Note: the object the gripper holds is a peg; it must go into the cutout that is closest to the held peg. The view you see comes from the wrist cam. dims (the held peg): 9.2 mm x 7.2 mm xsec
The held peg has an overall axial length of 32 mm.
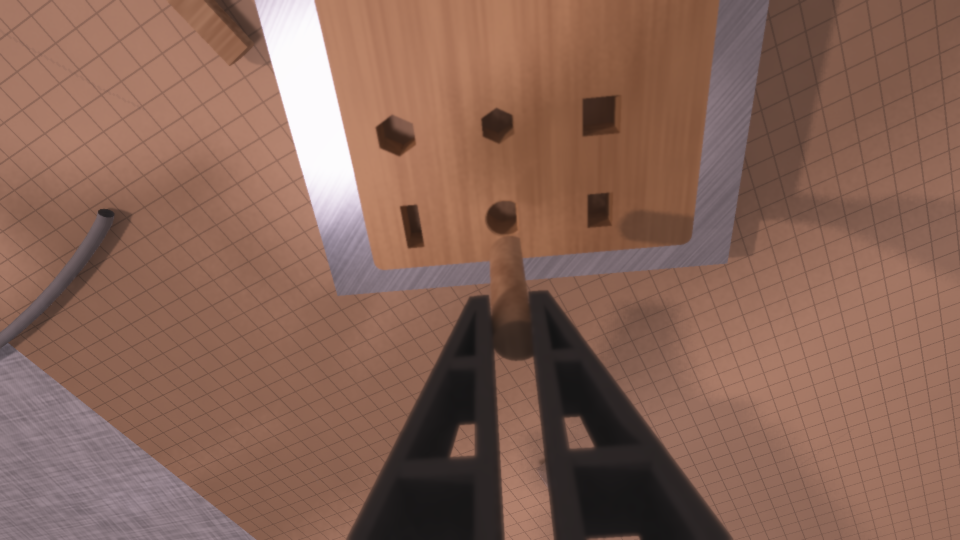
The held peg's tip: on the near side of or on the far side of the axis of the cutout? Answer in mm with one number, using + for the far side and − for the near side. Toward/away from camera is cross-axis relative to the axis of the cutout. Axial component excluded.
-2.8
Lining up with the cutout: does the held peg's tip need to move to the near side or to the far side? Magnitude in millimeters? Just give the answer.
far side, 2.8 mm
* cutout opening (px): (505, 218)
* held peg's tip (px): (509, 253)
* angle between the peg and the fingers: 8 degrees
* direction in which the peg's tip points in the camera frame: [0.00, -0.51, 0.86]
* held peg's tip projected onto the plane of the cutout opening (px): (505, 209)
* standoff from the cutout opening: 24.0 mm
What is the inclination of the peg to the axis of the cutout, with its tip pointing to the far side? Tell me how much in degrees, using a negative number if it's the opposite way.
0
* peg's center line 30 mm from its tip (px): (517, 334)
